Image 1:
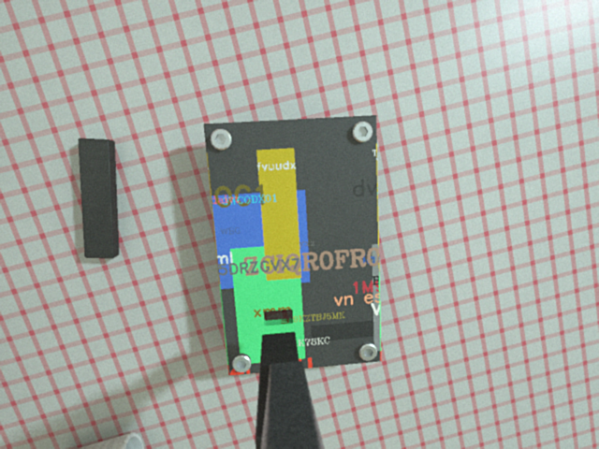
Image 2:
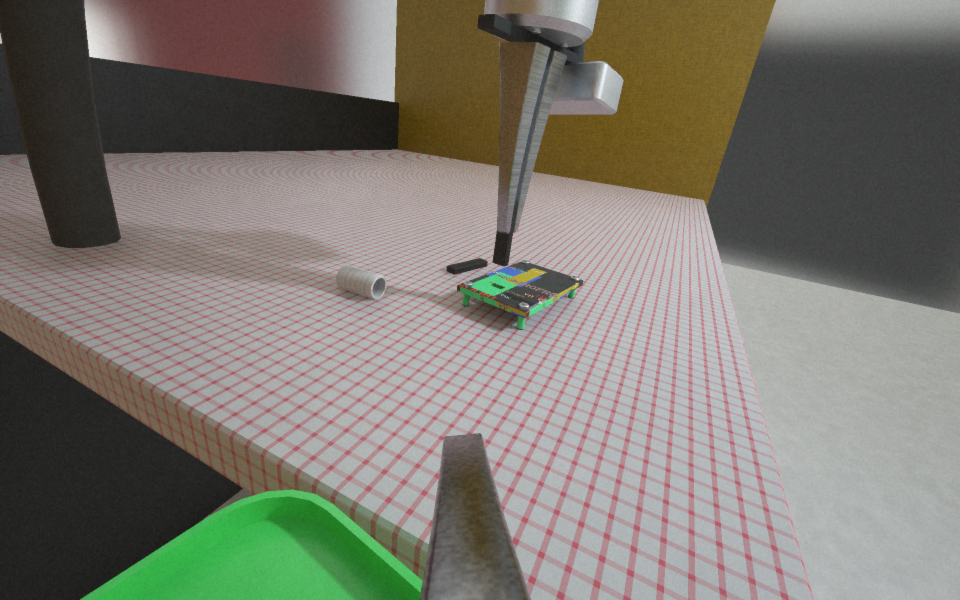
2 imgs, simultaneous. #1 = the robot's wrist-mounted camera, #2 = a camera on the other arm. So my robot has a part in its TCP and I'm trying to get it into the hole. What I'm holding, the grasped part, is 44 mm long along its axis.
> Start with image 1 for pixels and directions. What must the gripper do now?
It's lined up and straight, so slide it straight in.
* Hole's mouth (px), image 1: (278, 317)
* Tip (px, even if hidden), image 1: (279, 340)
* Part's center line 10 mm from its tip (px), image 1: (279, 356)
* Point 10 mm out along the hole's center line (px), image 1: (278, 330)
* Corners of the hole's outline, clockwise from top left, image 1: (262, 311), (292, 308), (293, 323), (264, 326)
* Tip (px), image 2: (500, 264)
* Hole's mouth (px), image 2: (497, 286)
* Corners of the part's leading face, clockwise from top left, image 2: (492, 262), (496, 261), (507, 265), (504, 266)
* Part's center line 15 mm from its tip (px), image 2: (503, 244)
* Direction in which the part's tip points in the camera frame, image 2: [-0.12, 0.91, 0.39]
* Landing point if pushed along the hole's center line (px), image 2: (497, 286)
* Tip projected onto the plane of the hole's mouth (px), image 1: (278, 317)
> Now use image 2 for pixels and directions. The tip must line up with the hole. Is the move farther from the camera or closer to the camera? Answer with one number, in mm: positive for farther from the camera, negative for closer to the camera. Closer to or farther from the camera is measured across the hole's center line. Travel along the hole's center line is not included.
0.0
